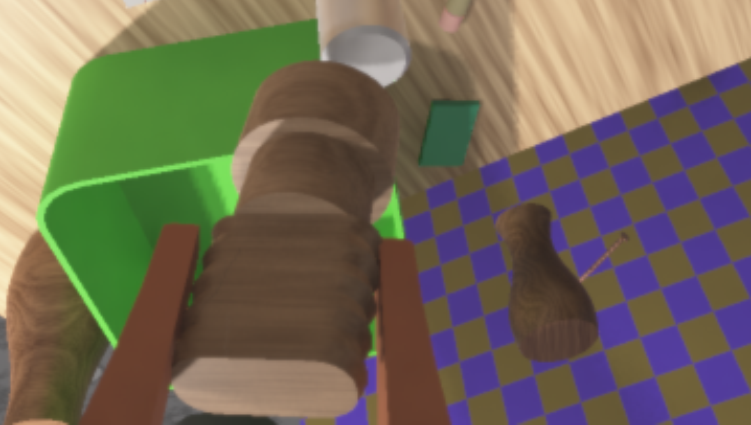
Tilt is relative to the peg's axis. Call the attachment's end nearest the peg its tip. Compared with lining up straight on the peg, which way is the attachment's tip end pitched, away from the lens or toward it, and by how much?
Away from the lens, 7.7°
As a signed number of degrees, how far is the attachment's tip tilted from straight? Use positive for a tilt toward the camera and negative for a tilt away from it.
-7.7°
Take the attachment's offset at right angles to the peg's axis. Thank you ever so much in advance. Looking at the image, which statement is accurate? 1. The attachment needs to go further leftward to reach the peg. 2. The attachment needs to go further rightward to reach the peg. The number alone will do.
2
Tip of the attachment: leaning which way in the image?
Right
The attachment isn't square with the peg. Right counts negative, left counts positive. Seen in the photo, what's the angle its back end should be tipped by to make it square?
-12.1°
